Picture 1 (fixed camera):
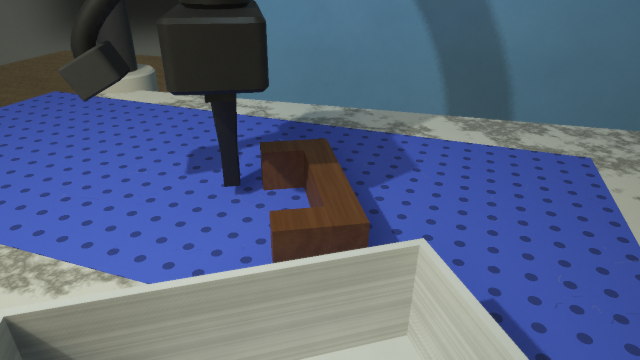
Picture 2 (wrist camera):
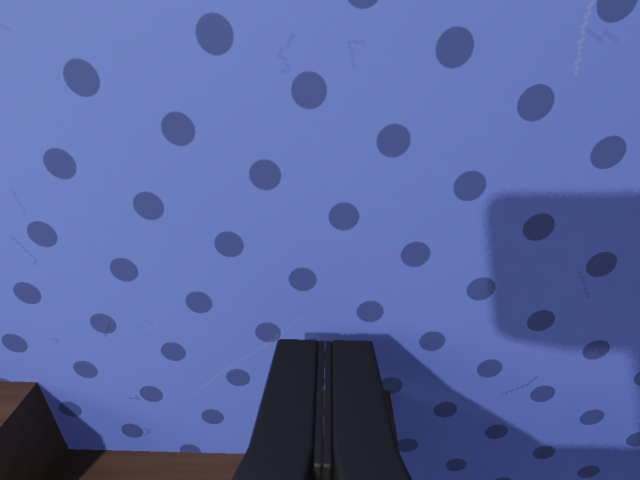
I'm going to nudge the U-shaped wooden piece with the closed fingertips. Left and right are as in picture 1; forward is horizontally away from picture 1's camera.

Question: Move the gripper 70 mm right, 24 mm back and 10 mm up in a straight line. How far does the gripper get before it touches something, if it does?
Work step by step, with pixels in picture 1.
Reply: Path of the gripper's tip: [232, 179] to [326, 183]
Height above the table: 10 mm to 20 mm
After 19 mm, a finger hits the U-shaped wooden piece at [262, 175].
Answer: About 19 mm
